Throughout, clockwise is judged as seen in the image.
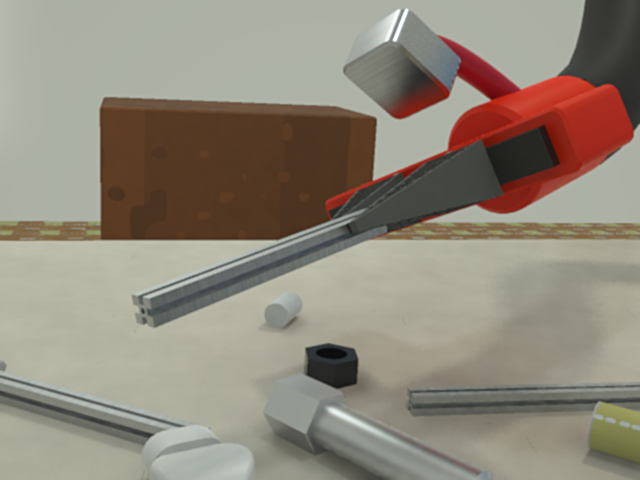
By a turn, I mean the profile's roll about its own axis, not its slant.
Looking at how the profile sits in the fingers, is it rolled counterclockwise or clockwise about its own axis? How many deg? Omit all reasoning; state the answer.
19° clockwise
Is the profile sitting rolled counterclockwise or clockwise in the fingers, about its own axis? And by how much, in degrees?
19° clockwise
